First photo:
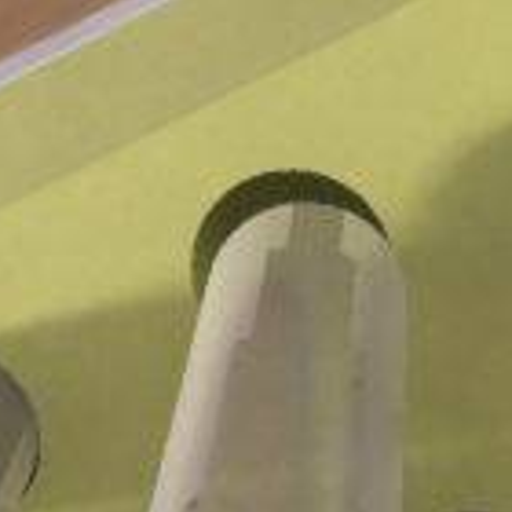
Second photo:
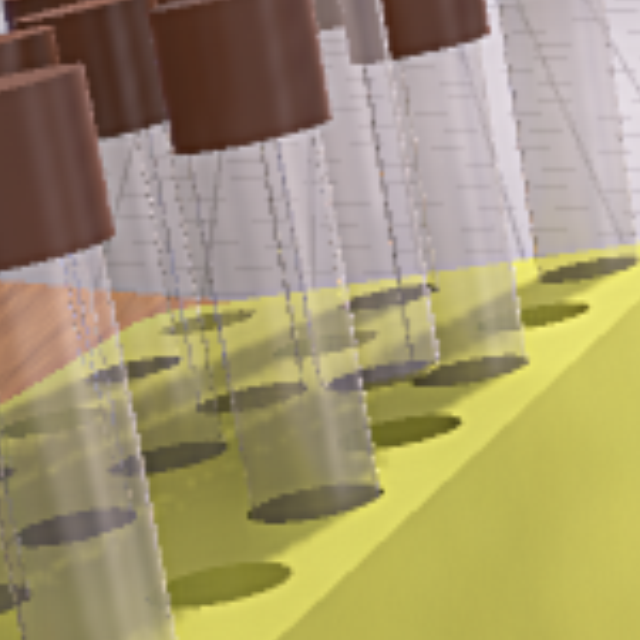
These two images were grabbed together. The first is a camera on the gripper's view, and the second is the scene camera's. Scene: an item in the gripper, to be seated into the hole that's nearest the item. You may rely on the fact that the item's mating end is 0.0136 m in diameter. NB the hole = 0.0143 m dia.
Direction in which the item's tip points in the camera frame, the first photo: [0.02, -0.18, 0.98]
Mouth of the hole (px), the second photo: (398, 432)
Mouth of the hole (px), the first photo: (291, 267)
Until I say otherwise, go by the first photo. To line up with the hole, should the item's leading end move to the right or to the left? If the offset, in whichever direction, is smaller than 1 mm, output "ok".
Left
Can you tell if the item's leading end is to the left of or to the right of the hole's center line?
Right
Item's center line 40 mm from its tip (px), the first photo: (279, 499)
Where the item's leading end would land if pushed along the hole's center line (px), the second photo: (389, 436)
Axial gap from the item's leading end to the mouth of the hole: 7 mm
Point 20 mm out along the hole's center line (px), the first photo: (274, 353)
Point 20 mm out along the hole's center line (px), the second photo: (369, 258)
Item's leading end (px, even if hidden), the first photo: (307, 295)
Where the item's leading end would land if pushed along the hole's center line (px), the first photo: (312, 267)
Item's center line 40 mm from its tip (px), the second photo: (318, 18)
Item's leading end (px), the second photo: (379, 376)
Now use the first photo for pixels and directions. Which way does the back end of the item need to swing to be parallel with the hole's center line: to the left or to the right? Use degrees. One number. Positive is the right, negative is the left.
-1
